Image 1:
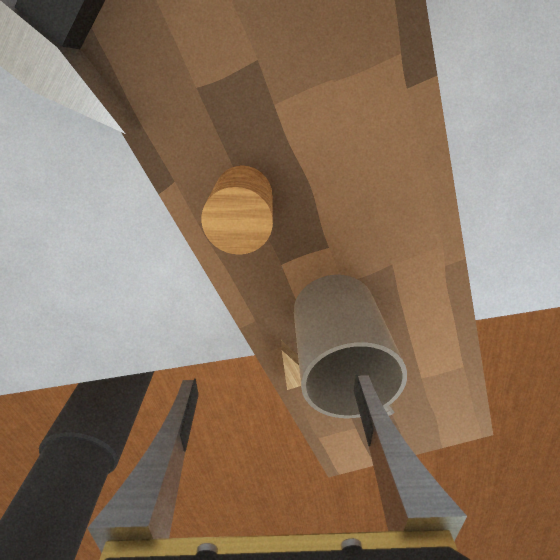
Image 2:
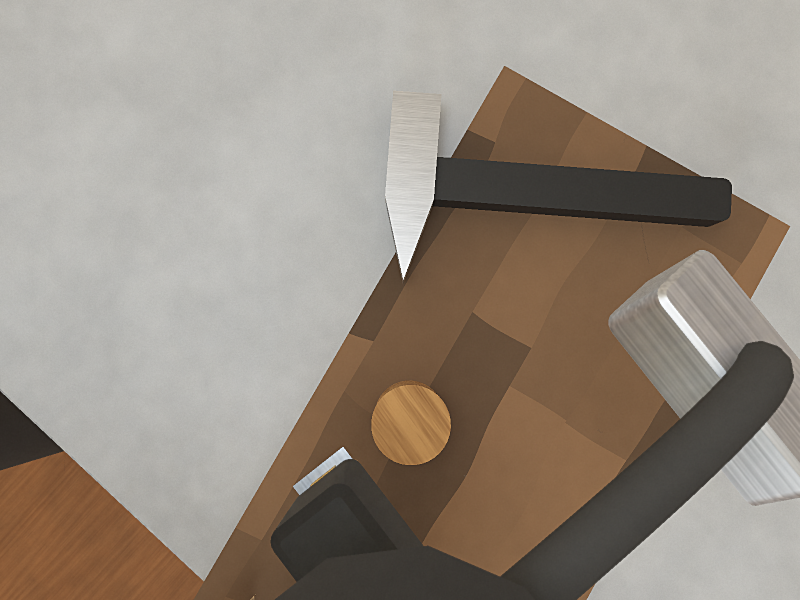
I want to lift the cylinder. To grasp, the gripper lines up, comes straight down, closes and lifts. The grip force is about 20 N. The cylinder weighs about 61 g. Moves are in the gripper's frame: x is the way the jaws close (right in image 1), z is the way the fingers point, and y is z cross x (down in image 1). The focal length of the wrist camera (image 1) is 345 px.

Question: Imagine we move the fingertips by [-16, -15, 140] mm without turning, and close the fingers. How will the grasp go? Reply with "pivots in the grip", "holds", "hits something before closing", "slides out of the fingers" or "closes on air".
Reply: holds

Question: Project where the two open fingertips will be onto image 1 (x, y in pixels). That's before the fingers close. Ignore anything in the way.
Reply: [207, 224] and [294, 222]

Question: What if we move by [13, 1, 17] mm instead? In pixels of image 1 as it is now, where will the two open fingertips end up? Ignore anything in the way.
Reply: [233, 359] and [374, 356]

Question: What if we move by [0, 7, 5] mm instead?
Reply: [201, 388] and [350, 384]

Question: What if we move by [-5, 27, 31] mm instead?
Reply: [205, 377] and [326, 374]

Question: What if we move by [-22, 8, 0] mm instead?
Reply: [146, 401] and [300, 397]

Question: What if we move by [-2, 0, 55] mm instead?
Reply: [212, 308] and [330, 305]

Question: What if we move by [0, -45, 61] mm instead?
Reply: [208, 225] and [337, 222]

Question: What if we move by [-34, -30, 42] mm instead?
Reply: [131, 271] and [268, 268]

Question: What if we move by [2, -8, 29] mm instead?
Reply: [211, 325] and [347, 322]
